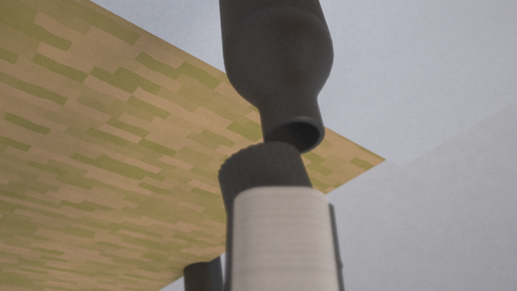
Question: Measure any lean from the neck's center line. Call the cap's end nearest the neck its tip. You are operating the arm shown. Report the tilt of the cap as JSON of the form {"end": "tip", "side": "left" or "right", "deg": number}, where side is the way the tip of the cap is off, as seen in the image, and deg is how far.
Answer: {"end": "tip", "side": "left", "deg": 8.4}
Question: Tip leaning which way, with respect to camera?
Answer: Toward the camera.
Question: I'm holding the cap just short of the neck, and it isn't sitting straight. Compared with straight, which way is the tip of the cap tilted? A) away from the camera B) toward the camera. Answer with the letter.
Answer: B
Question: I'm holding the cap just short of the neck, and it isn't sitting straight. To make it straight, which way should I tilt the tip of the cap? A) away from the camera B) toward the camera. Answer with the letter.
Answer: A
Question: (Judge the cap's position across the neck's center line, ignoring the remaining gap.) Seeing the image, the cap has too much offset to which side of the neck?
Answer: The left
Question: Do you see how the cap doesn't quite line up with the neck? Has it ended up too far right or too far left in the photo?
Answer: It's ended up too far left.
